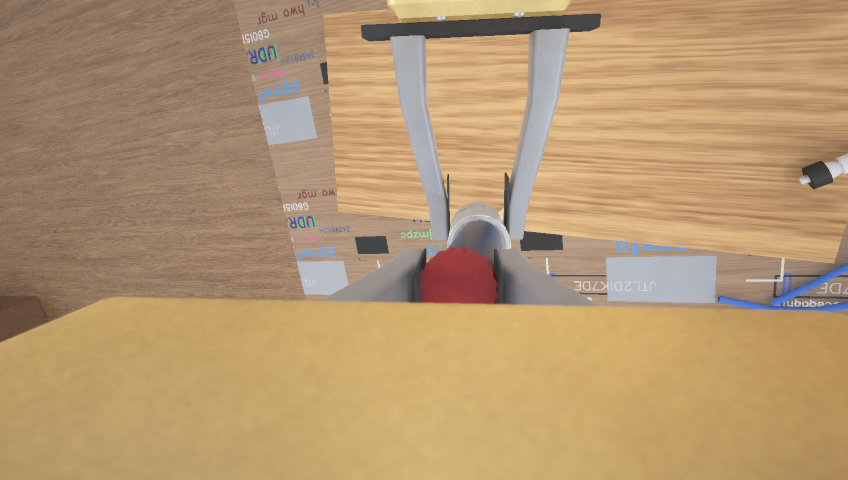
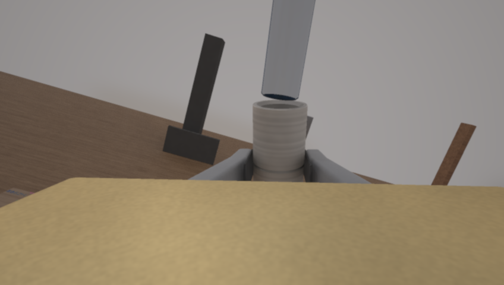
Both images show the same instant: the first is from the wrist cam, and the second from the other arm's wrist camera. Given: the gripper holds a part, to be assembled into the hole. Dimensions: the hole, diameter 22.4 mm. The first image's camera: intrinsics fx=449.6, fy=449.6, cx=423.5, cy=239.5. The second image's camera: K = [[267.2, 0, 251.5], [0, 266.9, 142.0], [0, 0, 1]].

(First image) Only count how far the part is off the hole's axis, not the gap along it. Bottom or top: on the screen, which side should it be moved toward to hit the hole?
bottom
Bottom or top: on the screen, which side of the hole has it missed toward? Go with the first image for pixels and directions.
top
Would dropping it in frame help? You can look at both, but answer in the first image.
Yes
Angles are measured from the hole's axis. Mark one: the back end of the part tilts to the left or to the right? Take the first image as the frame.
left
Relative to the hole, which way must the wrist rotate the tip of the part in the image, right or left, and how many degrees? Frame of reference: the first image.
Left, 7 degrees
